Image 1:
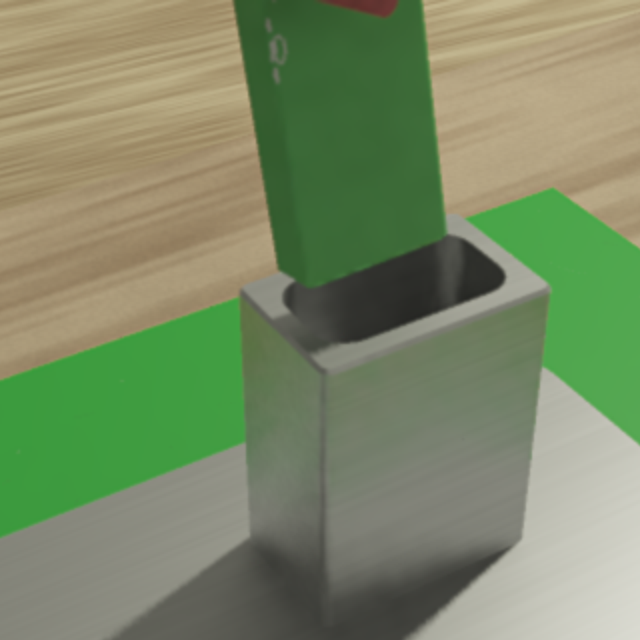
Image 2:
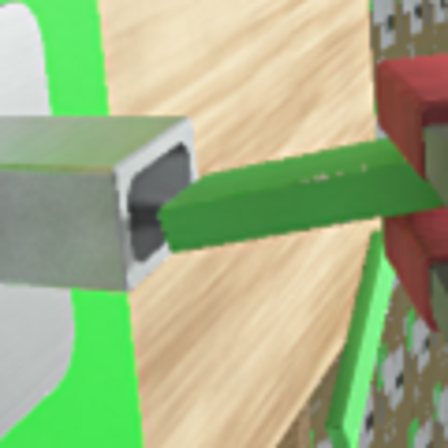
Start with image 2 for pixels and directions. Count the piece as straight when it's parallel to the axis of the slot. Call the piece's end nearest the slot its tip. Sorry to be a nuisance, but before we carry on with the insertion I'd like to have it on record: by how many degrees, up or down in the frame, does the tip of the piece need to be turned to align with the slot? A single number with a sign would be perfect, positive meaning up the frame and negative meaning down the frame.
+11.7°
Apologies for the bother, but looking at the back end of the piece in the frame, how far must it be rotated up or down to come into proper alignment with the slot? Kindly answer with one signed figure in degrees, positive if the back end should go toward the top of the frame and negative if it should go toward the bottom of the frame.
-11.7°
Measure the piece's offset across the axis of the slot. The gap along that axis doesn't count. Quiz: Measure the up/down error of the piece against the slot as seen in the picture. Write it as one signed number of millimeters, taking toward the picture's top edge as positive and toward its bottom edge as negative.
-1.4 mm
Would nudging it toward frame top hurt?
No
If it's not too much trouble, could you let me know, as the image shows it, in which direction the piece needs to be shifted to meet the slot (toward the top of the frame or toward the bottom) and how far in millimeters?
Toward the top of the frame, 1.4 mm
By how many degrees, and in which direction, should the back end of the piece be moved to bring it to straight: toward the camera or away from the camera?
5.5°, away from the camera
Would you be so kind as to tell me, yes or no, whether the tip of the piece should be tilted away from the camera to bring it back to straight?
No
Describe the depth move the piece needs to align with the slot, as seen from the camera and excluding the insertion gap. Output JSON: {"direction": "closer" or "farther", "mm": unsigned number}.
{"direction": "farther", "mm": 3.3}
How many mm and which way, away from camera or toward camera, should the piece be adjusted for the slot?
3.3 mm away from the camera.
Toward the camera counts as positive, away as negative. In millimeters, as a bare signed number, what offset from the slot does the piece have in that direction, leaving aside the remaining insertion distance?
3.3
